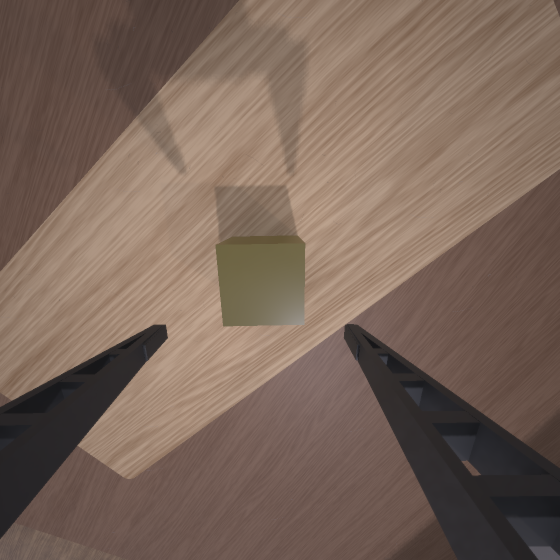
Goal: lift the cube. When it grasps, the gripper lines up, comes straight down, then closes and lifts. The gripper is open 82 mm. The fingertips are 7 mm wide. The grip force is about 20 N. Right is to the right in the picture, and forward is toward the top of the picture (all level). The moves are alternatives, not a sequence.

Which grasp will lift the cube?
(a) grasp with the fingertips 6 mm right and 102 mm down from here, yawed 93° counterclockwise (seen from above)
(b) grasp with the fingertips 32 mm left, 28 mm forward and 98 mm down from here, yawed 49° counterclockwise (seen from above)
(a)

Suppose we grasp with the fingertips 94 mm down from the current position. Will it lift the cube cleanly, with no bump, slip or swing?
Yes.

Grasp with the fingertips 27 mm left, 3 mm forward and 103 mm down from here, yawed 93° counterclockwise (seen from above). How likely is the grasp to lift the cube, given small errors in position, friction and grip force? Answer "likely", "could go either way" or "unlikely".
likely

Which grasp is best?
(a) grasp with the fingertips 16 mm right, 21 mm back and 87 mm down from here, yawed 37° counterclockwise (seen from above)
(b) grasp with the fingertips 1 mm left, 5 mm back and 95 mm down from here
(b)

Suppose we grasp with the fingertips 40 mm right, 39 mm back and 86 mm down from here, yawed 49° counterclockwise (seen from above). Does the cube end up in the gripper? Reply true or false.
false

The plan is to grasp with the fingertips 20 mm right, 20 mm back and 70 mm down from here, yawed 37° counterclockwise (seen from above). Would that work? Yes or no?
No

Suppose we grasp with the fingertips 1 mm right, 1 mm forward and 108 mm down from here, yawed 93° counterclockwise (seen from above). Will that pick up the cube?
Yes

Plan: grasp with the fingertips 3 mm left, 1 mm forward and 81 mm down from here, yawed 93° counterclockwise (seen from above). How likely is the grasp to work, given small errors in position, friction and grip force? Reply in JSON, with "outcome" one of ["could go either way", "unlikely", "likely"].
{"outcome": "likely"}

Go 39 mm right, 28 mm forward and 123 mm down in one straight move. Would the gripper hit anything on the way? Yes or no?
Yes

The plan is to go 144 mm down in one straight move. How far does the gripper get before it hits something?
About 125 mm
